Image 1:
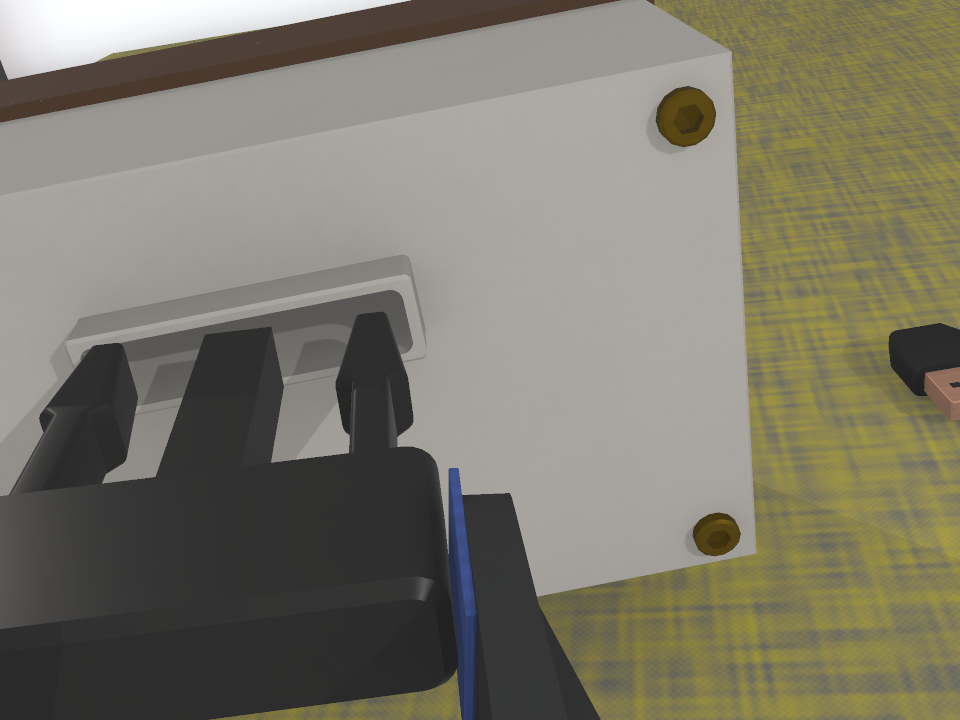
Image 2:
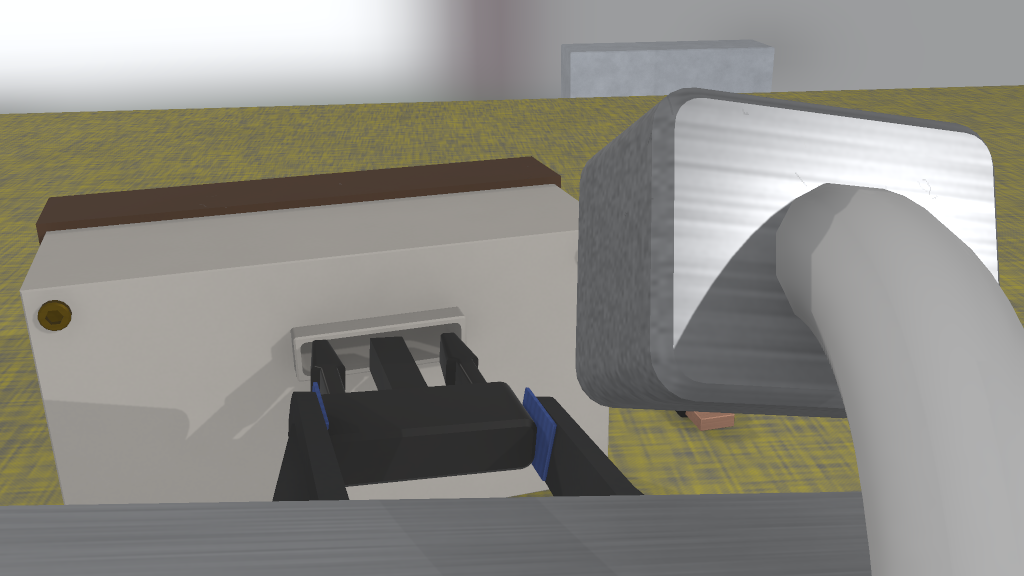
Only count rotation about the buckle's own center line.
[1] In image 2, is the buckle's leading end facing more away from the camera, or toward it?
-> Away

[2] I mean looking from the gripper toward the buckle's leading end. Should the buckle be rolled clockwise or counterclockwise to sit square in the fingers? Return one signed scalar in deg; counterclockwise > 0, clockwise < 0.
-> -6
